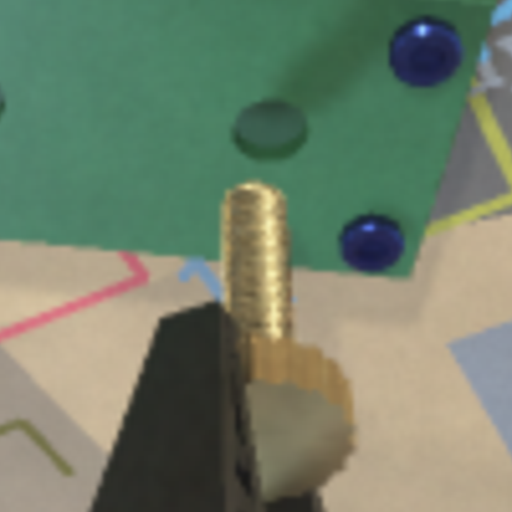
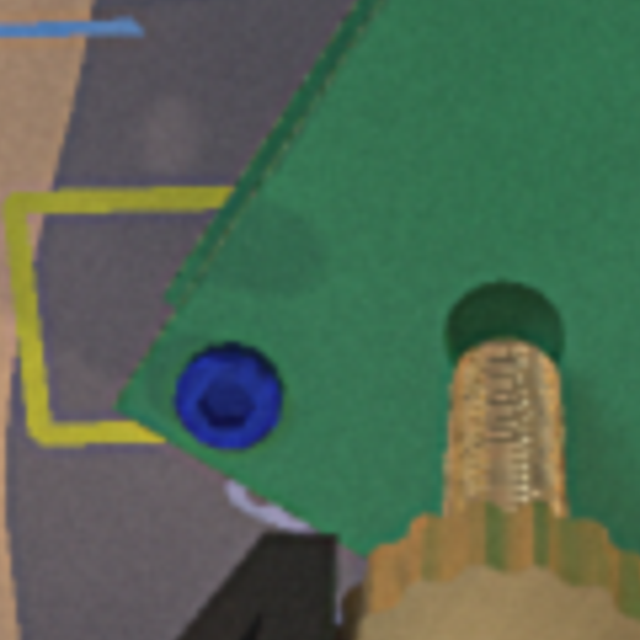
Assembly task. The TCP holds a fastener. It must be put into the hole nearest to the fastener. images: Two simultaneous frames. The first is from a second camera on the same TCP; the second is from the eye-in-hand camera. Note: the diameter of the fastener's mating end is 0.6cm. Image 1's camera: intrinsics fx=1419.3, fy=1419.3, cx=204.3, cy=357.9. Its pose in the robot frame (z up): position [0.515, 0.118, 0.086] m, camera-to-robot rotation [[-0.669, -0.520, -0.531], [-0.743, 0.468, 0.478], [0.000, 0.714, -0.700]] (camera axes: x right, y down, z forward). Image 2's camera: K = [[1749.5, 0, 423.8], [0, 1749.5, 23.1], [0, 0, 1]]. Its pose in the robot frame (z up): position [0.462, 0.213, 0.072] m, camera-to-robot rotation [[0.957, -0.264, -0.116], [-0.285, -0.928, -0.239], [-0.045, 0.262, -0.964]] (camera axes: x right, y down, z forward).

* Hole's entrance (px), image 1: (270, 131)
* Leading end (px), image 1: (254, 205)
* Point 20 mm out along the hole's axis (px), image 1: (278, 271)
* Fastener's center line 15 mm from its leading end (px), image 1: (258, 319)
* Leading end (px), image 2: (505, 385)
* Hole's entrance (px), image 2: (504, 337)
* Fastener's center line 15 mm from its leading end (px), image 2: (505, 534)
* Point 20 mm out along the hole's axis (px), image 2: (503, 512)
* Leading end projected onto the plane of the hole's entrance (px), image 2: (505, 307)
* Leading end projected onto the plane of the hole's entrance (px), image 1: (251, 138)
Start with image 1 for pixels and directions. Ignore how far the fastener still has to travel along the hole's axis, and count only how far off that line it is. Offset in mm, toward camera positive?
-0.7 mm
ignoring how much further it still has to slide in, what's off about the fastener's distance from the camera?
it's too far
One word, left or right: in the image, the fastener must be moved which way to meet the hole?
right
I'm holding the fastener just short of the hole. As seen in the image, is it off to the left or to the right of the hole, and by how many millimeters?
To the left, 1.8 mm
